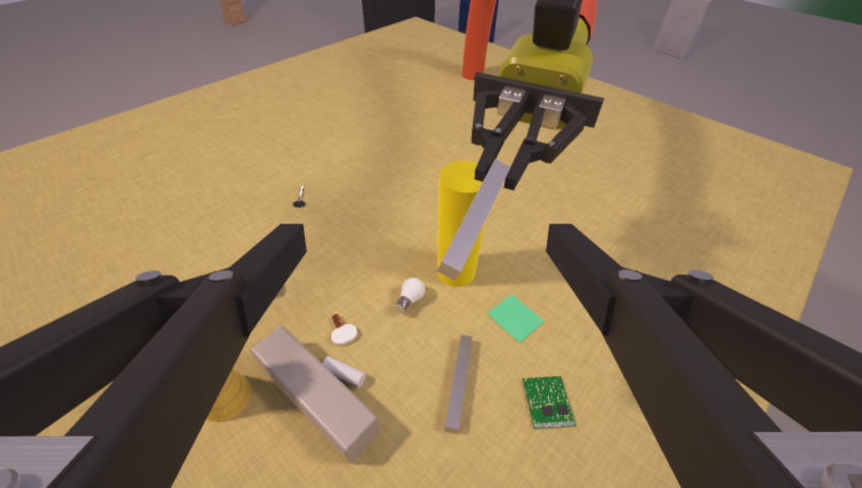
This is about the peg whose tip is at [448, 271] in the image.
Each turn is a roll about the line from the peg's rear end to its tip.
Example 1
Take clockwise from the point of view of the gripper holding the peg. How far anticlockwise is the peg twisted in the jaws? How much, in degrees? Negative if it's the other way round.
17
